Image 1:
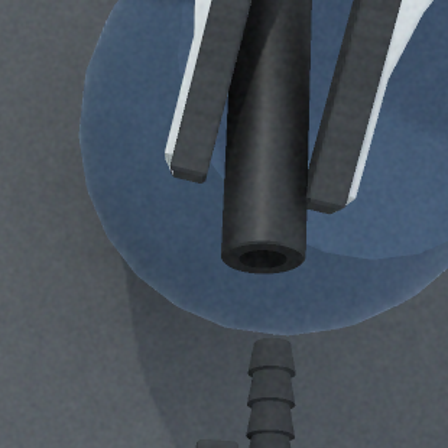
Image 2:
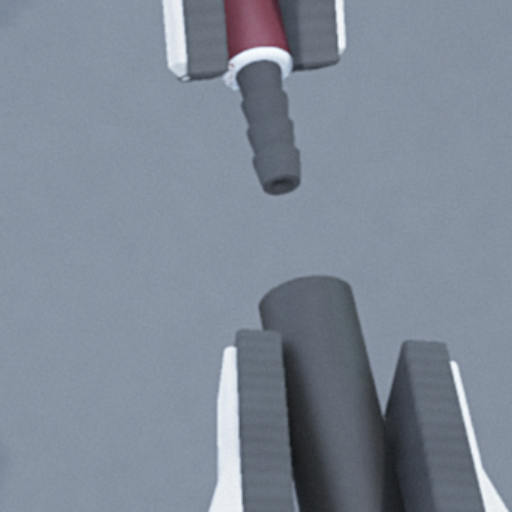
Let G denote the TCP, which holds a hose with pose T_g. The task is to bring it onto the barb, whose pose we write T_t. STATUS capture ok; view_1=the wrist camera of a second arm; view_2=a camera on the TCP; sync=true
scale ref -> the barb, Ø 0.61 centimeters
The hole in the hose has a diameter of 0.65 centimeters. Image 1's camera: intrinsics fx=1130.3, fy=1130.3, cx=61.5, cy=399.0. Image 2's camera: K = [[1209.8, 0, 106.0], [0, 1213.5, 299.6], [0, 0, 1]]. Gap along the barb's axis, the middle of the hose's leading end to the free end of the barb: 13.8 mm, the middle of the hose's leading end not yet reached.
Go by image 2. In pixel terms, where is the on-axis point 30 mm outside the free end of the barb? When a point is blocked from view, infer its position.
(329, 413)
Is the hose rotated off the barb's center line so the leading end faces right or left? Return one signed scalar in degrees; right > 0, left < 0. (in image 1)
-0.5
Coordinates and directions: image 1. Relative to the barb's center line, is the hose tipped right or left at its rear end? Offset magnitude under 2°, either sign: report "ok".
ok
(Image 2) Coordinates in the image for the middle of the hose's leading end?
(304, 298)
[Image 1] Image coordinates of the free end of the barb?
(272, 344)
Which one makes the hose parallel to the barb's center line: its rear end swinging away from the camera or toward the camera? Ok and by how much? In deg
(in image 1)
away, 2.8°
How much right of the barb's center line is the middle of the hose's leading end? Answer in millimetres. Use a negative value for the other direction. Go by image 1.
-1.5
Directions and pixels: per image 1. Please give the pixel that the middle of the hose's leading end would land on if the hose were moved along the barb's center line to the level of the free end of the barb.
(260, 353)
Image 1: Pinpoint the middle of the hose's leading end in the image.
(262, 259)
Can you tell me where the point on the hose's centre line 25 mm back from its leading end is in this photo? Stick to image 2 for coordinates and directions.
(348, 494)
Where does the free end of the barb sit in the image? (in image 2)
(281, 185)
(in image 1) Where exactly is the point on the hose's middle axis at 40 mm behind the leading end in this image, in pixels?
(271, 2)
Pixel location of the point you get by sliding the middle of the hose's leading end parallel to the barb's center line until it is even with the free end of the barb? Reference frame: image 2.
(284, 200)
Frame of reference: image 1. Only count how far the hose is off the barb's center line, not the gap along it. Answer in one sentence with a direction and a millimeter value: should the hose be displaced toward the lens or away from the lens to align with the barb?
It should be displaced 3.6 mm toward the lens.
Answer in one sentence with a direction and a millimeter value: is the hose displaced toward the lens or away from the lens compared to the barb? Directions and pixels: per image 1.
It is displaced 3.6 mm away from the lens.
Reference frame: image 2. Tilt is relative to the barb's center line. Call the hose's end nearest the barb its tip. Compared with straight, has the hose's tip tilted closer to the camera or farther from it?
Farther from the camera.
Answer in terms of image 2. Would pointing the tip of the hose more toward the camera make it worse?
No
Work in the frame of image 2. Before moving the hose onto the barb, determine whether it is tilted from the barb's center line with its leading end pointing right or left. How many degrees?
left, 0.7°
